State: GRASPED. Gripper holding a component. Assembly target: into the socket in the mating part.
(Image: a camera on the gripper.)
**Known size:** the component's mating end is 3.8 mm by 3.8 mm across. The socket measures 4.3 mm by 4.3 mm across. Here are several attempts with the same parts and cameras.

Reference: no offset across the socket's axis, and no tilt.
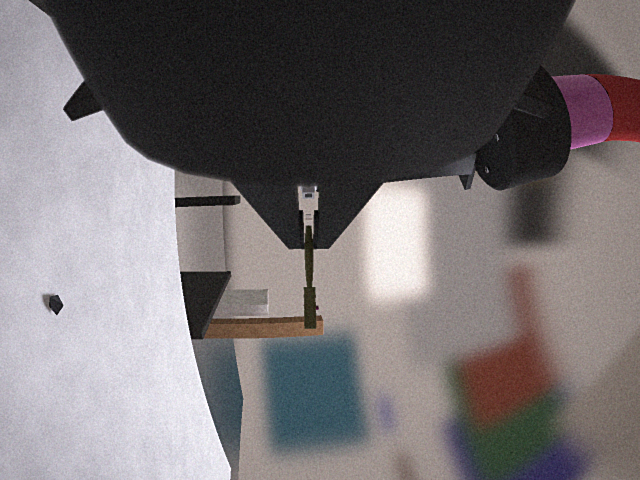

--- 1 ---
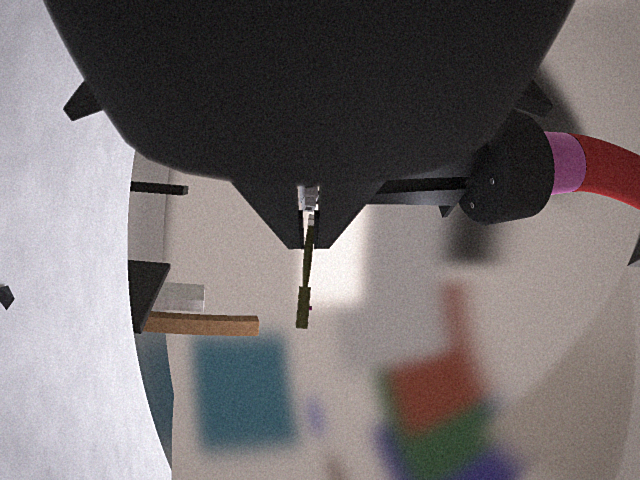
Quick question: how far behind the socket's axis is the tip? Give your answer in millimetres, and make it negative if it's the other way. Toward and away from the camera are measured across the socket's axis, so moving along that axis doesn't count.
-2

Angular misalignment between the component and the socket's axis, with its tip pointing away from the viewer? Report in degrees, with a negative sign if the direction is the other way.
0
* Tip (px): (311, 215)
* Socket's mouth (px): (308, 208)
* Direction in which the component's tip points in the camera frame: [0.07, -0.92, 0.40]

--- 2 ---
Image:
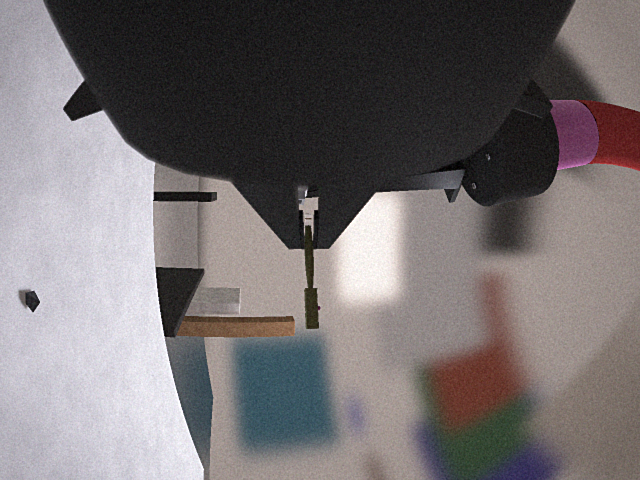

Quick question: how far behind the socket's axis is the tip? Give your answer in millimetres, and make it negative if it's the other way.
-3

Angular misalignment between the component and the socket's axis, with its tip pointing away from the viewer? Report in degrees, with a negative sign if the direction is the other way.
-3
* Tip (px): (307, 214)
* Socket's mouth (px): (298, 201)
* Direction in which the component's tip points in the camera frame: [-0.05, -0.94, 0.34]

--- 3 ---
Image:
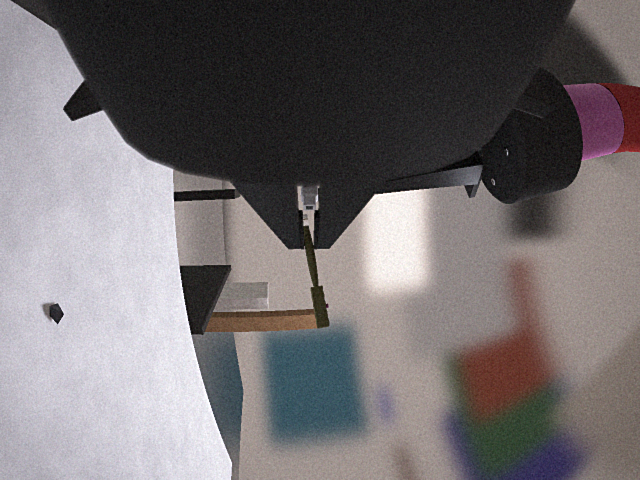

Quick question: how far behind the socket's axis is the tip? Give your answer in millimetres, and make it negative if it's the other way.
1

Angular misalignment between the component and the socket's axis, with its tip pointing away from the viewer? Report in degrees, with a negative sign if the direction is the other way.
2
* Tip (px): (303, 215)
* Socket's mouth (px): (309, 207)
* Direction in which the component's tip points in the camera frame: [-0.17, -0.91, 0.38]

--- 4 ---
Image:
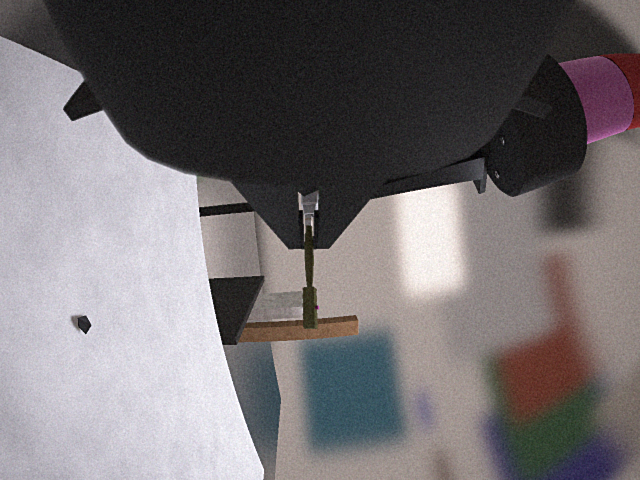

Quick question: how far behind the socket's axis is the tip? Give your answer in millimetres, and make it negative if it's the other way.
-5

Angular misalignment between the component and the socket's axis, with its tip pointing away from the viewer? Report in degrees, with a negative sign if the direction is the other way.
0
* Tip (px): (308, 215)
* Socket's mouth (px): (310, 215)
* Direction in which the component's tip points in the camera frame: [-0.03, -0.92, 0.39]

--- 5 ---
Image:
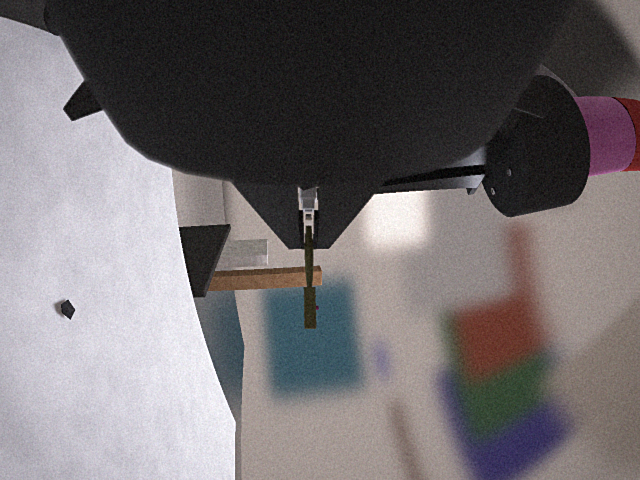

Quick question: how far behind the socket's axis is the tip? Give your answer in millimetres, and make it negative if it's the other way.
-3

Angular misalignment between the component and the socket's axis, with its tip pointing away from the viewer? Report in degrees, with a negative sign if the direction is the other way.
12
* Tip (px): (308, 215)
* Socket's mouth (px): (308, 210)
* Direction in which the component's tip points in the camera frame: [-0.03, -0.92, 0.39]

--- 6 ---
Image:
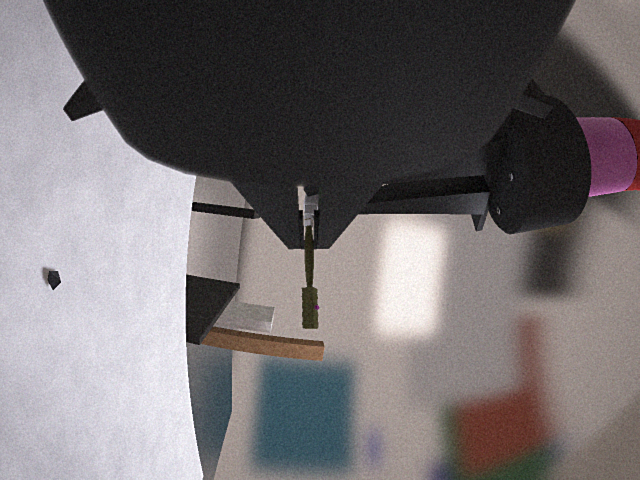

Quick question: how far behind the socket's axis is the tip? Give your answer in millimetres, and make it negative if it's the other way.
-3

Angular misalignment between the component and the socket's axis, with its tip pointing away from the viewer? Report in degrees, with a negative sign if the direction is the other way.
-4
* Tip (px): (308, 215)
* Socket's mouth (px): (310, 216)
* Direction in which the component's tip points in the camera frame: [-0.03, -0.92, 0.39]

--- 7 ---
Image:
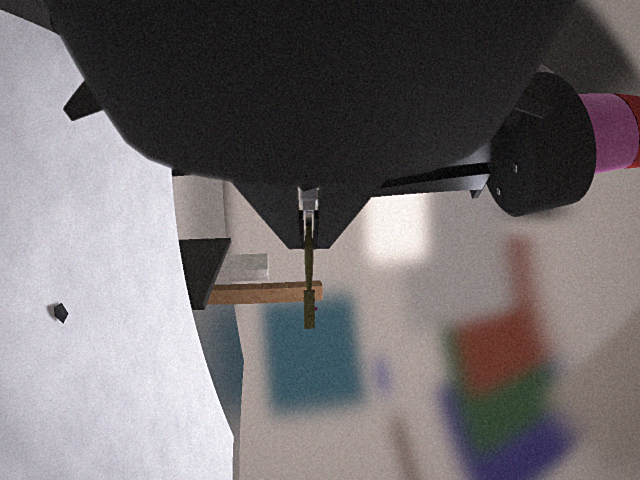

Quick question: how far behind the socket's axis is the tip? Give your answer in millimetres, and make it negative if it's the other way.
-4

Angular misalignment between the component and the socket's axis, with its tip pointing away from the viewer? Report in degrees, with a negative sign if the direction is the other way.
-11
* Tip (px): (308, 213)
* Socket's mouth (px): (308, 212)
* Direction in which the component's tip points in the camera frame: [-0.01, -1.00, 0.07]
